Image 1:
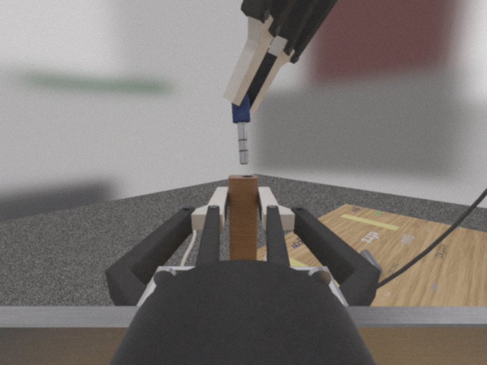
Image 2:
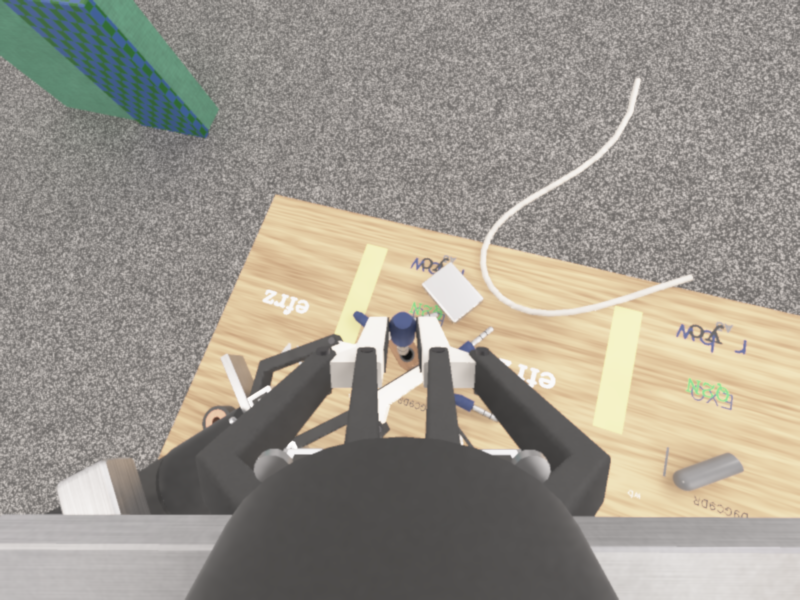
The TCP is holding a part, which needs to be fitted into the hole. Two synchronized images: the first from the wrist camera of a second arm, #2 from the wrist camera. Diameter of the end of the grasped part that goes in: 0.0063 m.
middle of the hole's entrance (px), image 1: (247, 176)
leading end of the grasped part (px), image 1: (244, 164)
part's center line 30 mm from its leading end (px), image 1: (241, 121)
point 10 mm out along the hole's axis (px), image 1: (247, 162)
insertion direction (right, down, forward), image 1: [0.00, 0.98, 0.20]
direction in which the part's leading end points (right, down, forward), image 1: [0.07, 1.00, 0.04]
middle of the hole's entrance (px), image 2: (407, 354)
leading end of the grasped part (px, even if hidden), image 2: (402, 350)
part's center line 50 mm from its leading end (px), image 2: (402, 321)
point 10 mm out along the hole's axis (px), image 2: (405, 352)
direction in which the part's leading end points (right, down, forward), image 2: [0.01, 0.38, 0.92]
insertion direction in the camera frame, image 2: [0.12, 0.25, 0.96]
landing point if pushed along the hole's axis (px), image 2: (404, 351)
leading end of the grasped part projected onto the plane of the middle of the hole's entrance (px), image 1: (244, 176)

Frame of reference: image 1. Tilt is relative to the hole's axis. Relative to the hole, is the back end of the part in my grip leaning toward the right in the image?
No

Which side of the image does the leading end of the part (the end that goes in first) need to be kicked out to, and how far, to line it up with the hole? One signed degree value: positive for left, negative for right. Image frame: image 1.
4°

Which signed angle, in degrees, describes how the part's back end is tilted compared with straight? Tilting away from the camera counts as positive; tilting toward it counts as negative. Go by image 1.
+9°

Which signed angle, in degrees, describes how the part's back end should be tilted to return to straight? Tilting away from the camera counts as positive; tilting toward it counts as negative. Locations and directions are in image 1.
-9°

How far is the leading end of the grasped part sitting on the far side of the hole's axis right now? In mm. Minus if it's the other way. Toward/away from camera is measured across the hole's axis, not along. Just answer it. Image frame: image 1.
-0.5

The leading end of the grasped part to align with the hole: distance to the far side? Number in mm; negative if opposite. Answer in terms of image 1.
+0.5

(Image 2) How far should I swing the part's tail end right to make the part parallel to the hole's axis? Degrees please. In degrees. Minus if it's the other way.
-6

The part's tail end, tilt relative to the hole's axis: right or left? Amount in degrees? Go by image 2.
right, 6°

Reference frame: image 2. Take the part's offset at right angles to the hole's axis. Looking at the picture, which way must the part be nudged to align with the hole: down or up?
Down

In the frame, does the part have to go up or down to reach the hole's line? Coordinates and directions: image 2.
It has to go down in the frame.

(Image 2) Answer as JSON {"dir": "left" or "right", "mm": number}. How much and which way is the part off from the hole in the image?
{"dir": "left", "mm": 1.6}

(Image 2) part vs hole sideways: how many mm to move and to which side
1.6 mm, right
